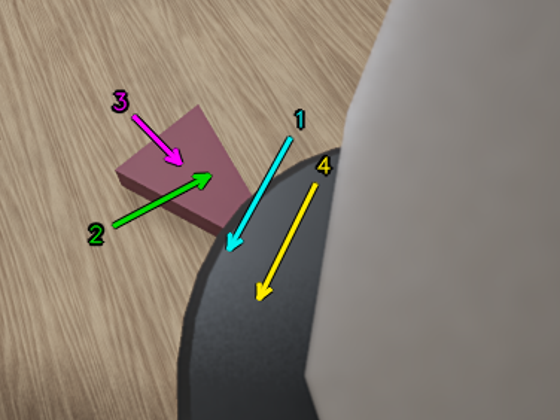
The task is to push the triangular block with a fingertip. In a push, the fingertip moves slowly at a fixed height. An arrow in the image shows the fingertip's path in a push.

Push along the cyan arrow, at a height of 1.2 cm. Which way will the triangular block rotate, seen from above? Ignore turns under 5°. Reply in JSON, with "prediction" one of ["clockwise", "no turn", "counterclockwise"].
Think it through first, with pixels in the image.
The push goes from (289, 138) to (229, 248).
In the image, it goes mostly down.
The center of mass is at (199, 183).
The push's line passes right of the center of mass.
Pushing down, right of the center of mass, turns it clockwise.
Answer: {"prediction": "clockwise"}
